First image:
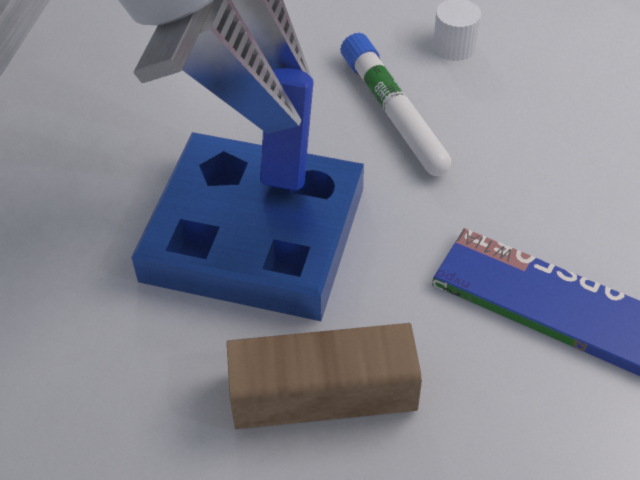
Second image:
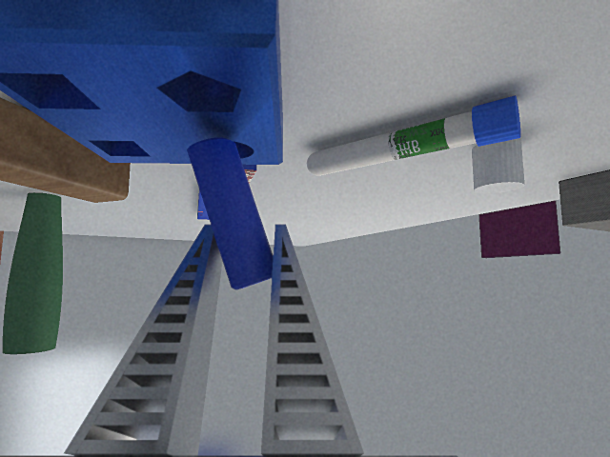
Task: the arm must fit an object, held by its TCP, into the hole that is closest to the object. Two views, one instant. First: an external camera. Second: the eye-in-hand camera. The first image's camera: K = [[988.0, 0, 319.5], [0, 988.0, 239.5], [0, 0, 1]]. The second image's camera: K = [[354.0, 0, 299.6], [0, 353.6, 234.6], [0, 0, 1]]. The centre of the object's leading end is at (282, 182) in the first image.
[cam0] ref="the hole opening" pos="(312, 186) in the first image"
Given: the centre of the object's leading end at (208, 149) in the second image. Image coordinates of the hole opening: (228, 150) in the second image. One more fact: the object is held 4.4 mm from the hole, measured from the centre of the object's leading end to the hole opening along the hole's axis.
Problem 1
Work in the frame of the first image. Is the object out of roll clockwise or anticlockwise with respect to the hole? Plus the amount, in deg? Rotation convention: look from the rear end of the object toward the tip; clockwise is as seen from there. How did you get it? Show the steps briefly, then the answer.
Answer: Across its tip, its midline runs from (263, 179) to (301, 186)
Matched to the hole, that would run from (263, 179) to (300, 186)
So it's rolled about 2° anticlockwise
Final answer: Anticlockwise, 2°

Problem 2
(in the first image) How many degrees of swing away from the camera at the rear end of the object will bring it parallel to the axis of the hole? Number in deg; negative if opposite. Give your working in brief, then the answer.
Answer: Tip at (282, 182)
50 mm back along its center line: (290, 77)
If it were straight, that would be at (276, 98)
The difference has a component of 26.0 px further from the camera
At about 1.68 px/mm, that's 26.0 / 1.68 = 15.5 mm
Its rear end leans asin(15.5 / 50) = 18° that way, so its tip points nearer to the camera
Final answer: -18

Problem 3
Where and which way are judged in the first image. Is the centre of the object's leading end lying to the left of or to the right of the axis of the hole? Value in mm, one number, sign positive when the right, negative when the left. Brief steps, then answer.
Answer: Tip at (282, 182), hole at (312, 186)
Gap along the axis ≈ 4.4 mm
Pushed straight in, it lands at (282, 189)
Its miss has a component of 30.0 px to the left
Scale that way ≈ 2.26 px/mm
Offset = 30.0 / 2.26 = 13.3 mm
Final answer: -13.3

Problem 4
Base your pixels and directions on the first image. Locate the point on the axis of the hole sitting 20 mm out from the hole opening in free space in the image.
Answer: (311, 155)

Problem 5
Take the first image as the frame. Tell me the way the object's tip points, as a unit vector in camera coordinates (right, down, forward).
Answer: [-0.09, 0.84, 0.54]

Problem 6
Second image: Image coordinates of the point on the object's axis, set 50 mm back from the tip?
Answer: (252, 283)

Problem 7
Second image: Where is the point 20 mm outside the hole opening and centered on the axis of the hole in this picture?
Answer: (226, 200)

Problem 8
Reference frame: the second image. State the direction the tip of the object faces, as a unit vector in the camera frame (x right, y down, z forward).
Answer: [-0.33, -0.94, 0.10]

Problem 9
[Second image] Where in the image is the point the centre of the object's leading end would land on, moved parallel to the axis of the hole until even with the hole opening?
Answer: (208, 137)
